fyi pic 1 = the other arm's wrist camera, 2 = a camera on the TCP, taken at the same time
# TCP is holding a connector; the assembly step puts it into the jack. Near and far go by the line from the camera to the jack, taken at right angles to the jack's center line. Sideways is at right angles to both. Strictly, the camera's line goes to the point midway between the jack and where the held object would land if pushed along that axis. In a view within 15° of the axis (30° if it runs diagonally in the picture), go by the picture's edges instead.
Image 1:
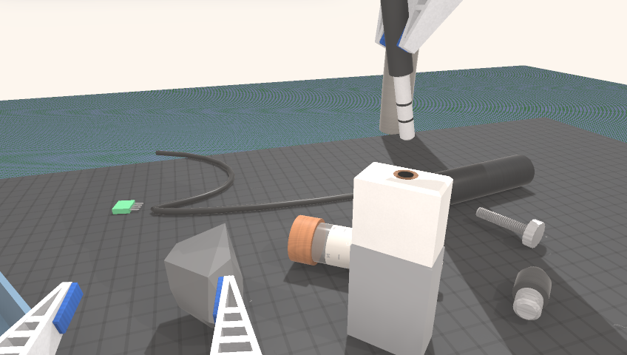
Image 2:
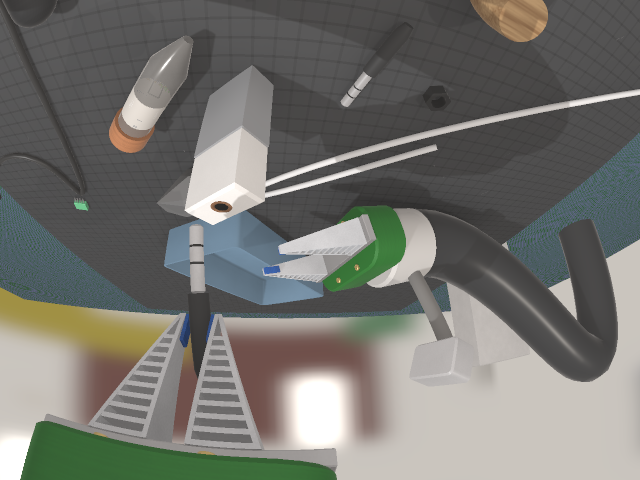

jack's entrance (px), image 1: (405, 174)
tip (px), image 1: (407, 137)
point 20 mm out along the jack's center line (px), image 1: (409, 129)
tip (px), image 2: (196, 225)
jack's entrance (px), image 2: (221, 207)
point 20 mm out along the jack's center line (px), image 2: (217, 245)
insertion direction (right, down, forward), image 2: [-0.05, -0.91, 0.42]
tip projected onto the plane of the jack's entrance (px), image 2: (199, 201)
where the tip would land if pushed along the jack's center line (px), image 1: (405, 164)
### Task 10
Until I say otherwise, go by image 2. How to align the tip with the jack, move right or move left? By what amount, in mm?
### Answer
10.5 mm right
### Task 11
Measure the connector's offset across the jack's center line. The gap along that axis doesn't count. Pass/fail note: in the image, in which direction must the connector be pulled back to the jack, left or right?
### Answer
Right
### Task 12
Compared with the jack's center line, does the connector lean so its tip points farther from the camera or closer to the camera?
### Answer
closer
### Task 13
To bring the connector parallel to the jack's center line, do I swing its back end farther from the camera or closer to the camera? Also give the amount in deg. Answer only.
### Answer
13° closer
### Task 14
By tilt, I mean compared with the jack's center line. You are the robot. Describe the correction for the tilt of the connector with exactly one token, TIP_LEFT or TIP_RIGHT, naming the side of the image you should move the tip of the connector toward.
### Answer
TIP_RIGHT
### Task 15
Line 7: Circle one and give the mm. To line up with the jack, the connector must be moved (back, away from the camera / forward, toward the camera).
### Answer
Back, away from the camera, 3.0 mm
